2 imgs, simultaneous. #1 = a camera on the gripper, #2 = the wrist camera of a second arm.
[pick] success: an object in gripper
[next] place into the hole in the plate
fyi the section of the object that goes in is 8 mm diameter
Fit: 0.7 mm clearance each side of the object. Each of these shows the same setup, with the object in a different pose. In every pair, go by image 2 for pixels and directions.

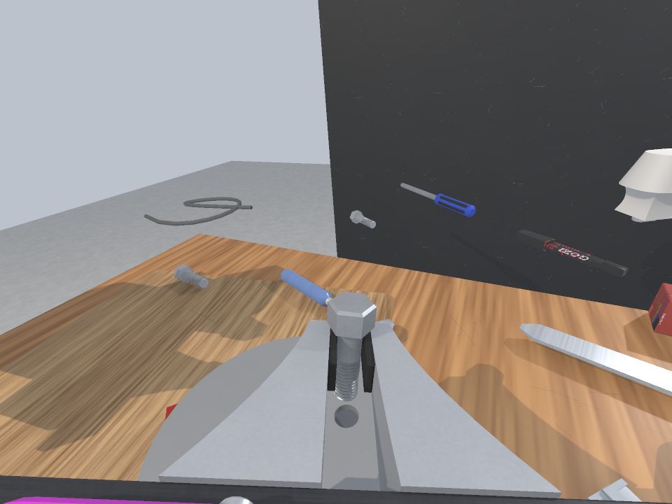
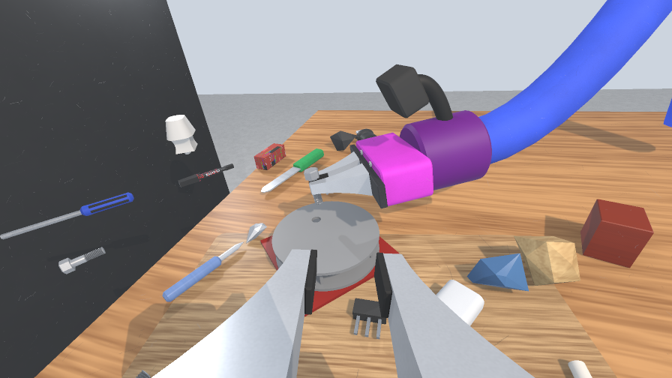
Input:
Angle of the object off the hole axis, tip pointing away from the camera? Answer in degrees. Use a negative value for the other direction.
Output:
-6
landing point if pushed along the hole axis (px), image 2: [321, 218]
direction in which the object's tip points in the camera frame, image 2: [0.20, 0.88, 0.44]

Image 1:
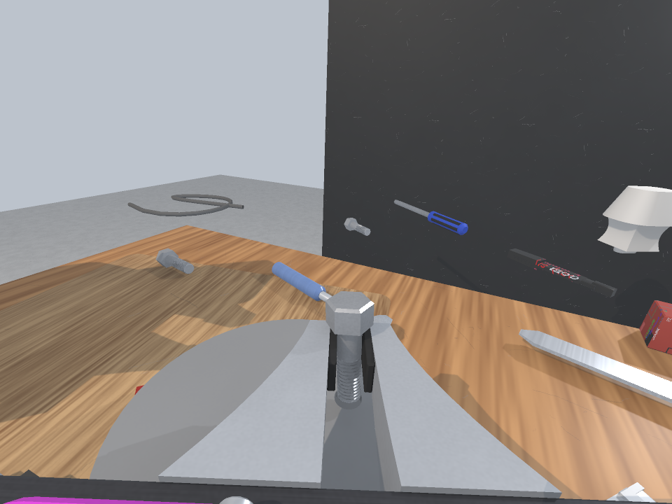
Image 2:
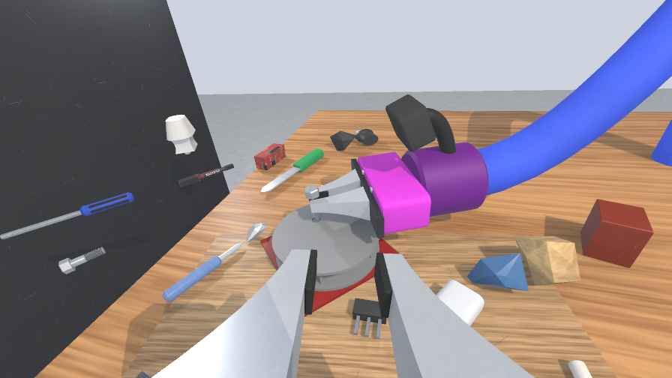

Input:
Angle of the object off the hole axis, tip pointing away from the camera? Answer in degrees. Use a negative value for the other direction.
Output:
3
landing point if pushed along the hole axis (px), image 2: [318, 219]
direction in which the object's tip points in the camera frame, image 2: [0.14, 0.81, 0.58]

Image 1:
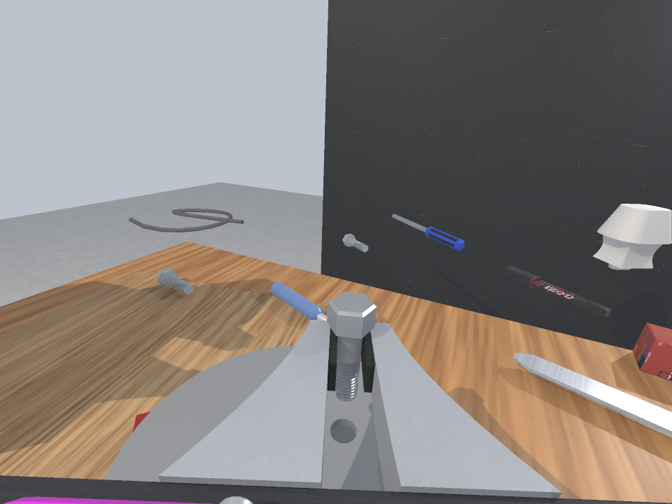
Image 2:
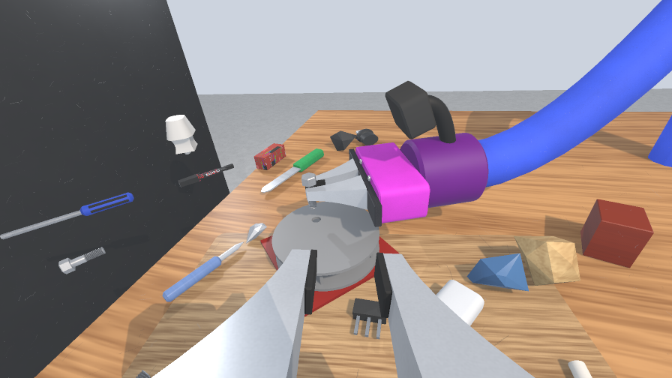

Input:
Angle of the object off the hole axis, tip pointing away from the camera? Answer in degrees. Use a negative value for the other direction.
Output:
0
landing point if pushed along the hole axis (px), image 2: [314, 219]
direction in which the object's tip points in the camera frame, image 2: [0.08, 0.85, 0.53]

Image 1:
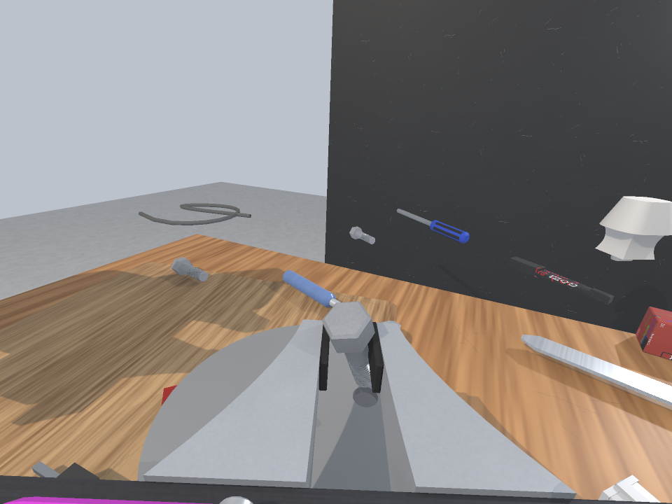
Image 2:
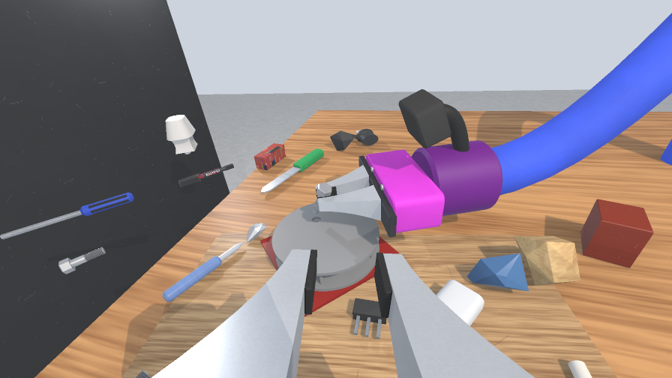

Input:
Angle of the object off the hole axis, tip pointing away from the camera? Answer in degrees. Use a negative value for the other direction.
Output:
16
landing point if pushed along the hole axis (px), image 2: [317, 219]
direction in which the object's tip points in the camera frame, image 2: [-0.28, 0.68, 0.67]

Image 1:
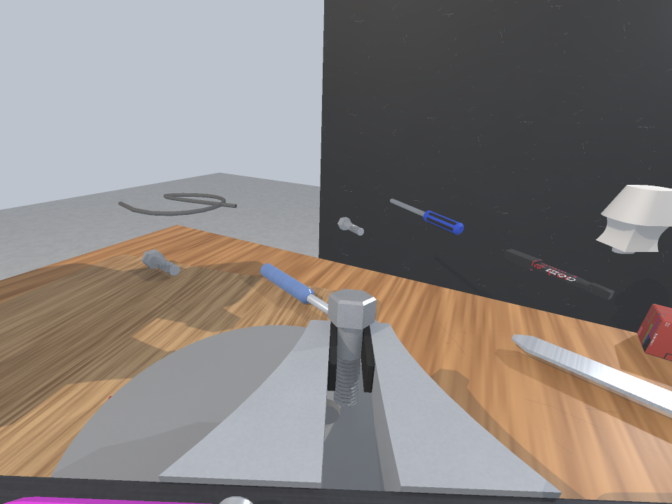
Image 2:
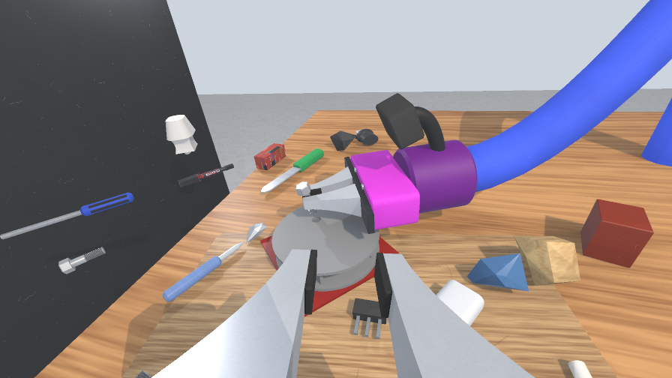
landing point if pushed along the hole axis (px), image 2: [314, 216]
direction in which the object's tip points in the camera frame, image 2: [0.30, 0.80, 0.52]
